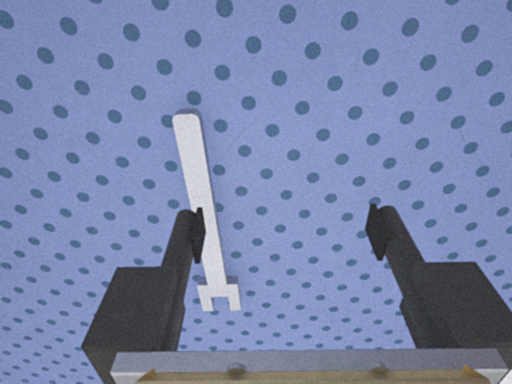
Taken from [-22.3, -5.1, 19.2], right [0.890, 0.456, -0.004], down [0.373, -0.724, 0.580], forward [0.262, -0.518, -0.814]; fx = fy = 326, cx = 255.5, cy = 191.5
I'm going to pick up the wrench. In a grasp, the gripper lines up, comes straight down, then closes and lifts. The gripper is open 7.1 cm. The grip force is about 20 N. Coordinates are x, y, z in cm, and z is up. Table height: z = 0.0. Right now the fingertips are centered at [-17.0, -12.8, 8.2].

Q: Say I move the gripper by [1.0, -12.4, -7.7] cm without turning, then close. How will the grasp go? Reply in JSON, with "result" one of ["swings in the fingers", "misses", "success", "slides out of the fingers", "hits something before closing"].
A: {"result": "success"}

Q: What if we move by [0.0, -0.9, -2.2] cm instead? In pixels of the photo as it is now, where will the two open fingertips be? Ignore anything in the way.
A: [203, 203] and [343, 201]

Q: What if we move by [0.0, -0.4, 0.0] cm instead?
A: [201, 225] and [361, 222]

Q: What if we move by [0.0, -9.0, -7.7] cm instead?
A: [174, 234] and [265, 232]

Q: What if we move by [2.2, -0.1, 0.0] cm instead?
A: [248, 238] and [404, 235]
